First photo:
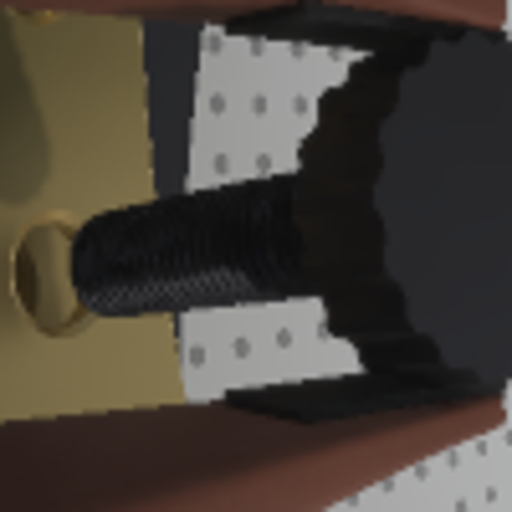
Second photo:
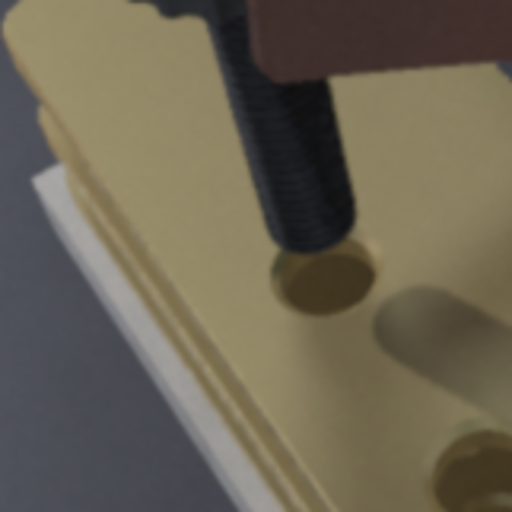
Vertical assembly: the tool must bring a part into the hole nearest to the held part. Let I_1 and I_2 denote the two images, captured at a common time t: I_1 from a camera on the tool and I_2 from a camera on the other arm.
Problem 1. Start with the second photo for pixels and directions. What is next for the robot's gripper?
It's lined up and straight, so push it straight in.
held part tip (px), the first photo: [107, 265]
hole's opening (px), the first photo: [60, 274]
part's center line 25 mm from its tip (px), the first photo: [230, 245]
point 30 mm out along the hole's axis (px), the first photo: [193, 250]
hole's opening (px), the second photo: [327, 270]
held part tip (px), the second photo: [312, 219]
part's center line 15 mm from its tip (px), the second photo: [293, 145]
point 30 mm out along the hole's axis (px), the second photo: [290, 126]
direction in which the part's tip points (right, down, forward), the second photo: [0.02, 0.67, 0.74]
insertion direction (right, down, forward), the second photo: [0.02, 0.67, 0.74]
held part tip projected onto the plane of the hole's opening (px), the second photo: [325, 271]
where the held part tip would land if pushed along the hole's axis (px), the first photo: [61, 273]
